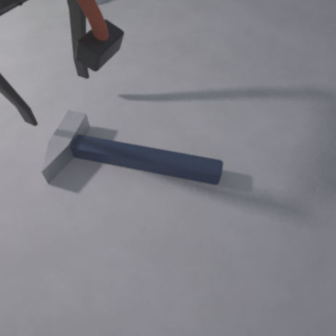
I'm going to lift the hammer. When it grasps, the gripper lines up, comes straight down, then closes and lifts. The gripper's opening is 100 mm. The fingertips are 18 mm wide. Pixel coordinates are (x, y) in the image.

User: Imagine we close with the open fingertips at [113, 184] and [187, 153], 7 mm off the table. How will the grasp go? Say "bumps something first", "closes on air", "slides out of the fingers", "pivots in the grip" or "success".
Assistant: pivots in the grip
